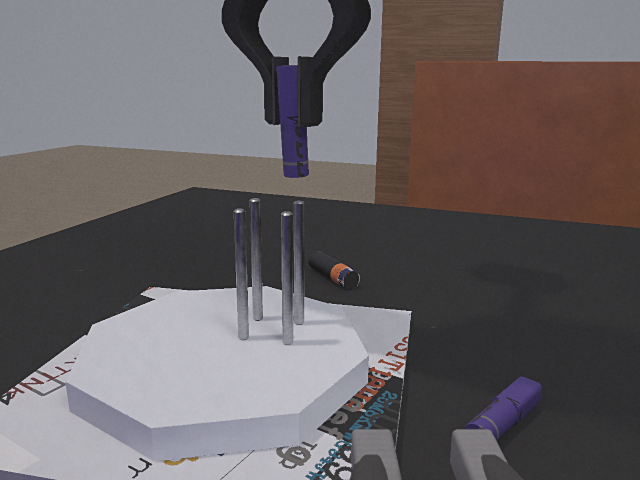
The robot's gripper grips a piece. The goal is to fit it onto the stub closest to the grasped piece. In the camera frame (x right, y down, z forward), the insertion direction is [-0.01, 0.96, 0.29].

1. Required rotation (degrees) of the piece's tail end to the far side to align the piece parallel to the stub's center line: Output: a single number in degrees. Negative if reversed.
+3
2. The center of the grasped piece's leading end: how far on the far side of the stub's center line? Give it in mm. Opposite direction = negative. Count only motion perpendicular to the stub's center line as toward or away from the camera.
-1.8
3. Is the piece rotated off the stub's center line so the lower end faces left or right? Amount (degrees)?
3° right
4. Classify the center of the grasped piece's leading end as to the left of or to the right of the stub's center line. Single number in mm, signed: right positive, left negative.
-1.3
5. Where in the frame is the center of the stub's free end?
[299, 201]
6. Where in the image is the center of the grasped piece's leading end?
[296, 175]
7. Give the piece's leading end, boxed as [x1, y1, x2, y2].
[283, 172, 308, 178]
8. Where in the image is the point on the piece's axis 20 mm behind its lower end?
[293, 131]
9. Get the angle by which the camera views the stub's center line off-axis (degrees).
77
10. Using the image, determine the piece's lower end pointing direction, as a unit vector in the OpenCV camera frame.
[0.04, 0.94, 0.34]
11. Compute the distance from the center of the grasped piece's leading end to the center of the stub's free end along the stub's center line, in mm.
13.0
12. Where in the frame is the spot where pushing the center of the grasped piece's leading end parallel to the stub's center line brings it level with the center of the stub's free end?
[296, 202]
